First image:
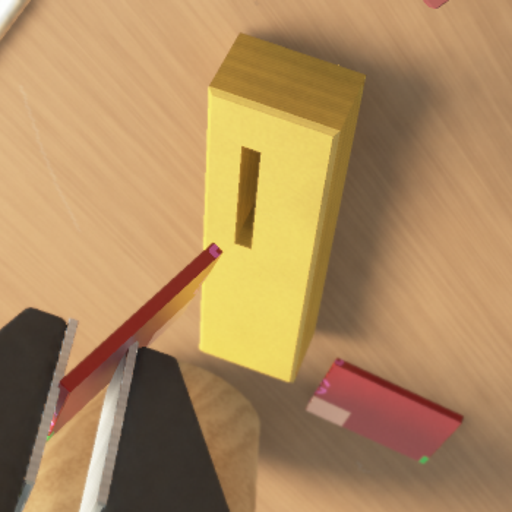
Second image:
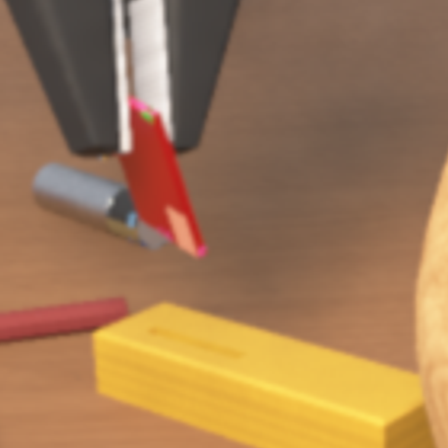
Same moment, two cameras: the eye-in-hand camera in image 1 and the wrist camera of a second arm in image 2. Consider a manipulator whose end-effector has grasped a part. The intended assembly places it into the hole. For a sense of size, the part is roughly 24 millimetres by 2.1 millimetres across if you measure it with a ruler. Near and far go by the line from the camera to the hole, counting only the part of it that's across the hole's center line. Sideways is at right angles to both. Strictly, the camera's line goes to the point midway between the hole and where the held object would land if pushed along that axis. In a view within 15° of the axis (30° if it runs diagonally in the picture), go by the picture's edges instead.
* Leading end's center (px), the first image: (197, 280)
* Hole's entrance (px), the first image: (246, 200)
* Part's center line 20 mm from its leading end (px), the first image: (109, 361)
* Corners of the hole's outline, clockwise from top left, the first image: (241, 145), (260, 152), (251, 249), (234, 243)
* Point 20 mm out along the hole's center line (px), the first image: (202, 288)
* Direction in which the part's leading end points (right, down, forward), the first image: [0.58, -0.65, 0.49]
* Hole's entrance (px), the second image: (195, 342)
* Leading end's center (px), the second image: (172, 236)
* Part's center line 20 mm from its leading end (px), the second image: (143, 151)
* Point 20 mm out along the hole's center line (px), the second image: (190, 249)
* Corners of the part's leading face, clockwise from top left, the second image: (140, 220), (148, 216), (207, 253), (198, 259)
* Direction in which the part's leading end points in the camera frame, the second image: [0.26, 0.81, 0.53]
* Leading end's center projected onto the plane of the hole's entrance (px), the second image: (179, 337)
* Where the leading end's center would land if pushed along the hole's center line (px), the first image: (247, 182)

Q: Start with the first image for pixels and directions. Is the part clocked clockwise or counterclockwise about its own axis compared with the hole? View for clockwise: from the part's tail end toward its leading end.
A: Clockwise

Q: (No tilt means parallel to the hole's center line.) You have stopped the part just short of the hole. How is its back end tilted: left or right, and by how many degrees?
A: Left, 17°

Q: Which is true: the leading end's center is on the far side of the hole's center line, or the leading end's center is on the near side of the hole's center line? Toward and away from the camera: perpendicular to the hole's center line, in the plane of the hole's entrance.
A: Near side

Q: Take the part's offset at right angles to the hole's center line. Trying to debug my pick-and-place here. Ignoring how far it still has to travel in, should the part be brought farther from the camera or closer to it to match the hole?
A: Farther

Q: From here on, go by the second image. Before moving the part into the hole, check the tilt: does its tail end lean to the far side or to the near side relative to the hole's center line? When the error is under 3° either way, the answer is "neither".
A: Near side

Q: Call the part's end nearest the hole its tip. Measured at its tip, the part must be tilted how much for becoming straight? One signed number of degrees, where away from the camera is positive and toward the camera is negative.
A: -12°
